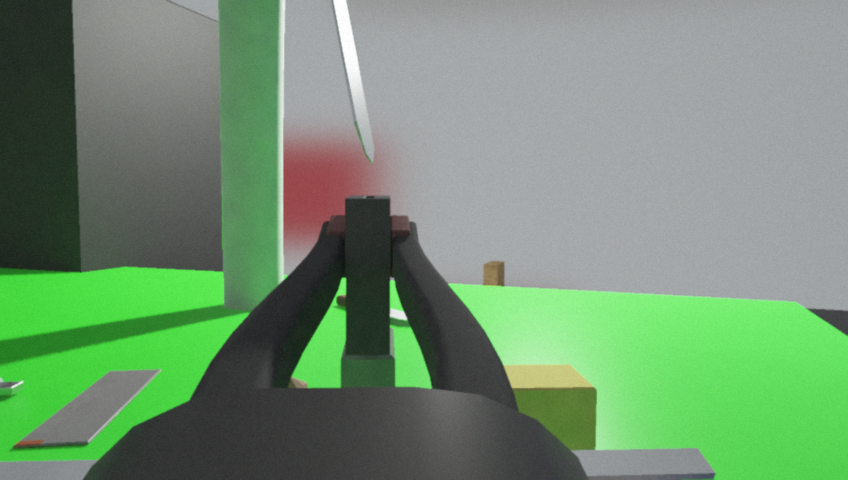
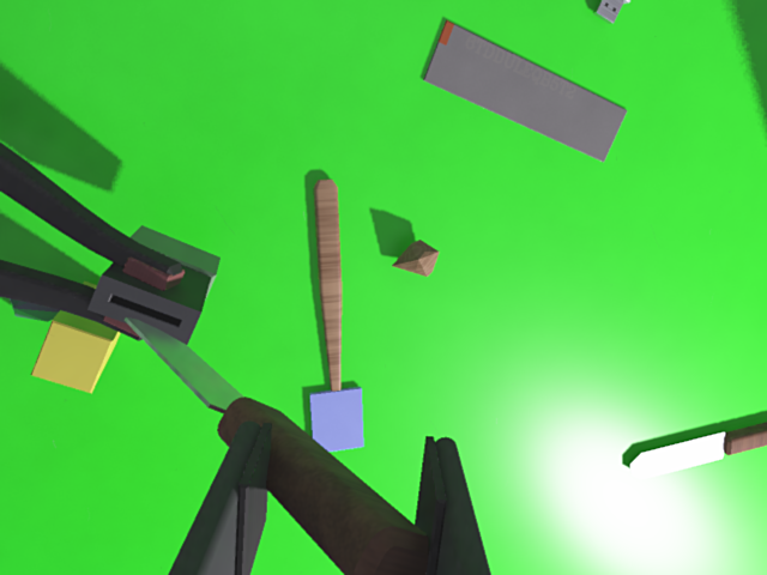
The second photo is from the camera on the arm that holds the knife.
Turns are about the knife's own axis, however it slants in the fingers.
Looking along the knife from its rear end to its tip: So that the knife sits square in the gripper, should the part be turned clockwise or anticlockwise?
anticlockwise
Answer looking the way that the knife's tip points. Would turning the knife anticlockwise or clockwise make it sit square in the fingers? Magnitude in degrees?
31° anticlockwise
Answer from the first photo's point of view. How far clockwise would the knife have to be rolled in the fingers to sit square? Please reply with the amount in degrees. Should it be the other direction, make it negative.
31
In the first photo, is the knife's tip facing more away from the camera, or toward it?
toward
